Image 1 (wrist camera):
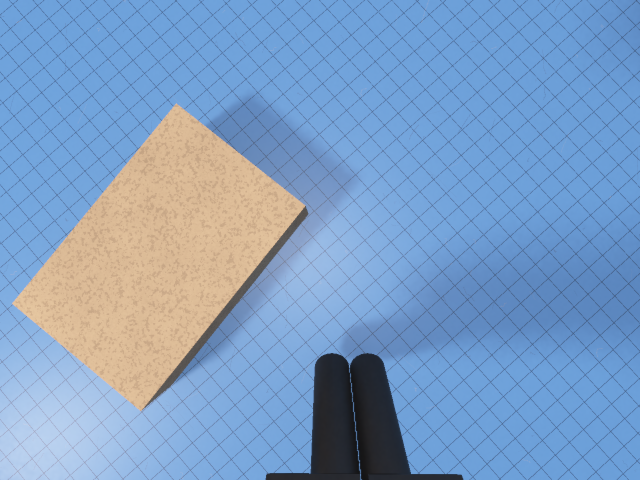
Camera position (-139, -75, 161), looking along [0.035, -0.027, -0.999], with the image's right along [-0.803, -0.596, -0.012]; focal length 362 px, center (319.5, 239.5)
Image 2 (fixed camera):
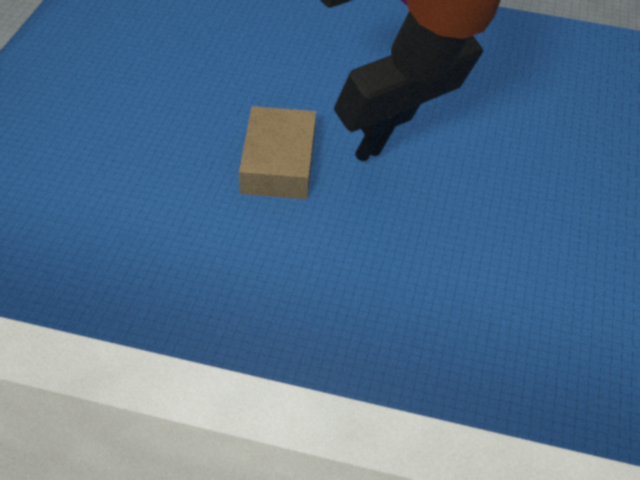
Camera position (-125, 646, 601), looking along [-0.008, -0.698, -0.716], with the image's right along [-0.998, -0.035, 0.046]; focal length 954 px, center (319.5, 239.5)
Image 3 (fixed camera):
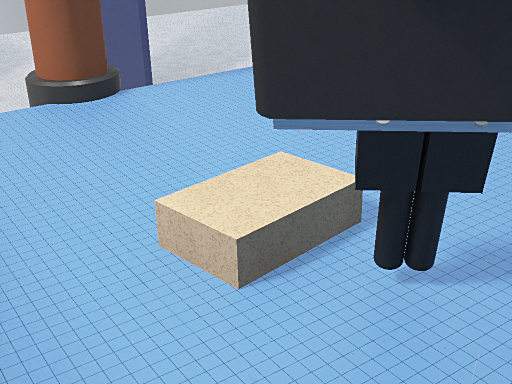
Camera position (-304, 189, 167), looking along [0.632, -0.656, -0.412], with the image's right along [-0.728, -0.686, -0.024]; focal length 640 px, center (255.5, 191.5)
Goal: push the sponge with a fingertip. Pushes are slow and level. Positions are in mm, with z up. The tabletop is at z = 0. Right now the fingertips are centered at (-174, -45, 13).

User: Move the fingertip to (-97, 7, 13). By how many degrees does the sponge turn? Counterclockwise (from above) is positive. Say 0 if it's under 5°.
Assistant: -27

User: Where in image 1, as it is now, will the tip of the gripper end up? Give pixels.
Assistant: (121, 357)

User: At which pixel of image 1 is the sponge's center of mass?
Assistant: (173, 254)

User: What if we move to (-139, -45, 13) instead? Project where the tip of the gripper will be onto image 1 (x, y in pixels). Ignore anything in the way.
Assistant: (279, 314)

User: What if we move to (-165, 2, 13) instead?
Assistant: (262, 448)

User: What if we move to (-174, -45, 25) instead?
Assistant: (351, 377)

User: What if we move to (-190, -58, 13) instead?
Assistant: (401, 366)
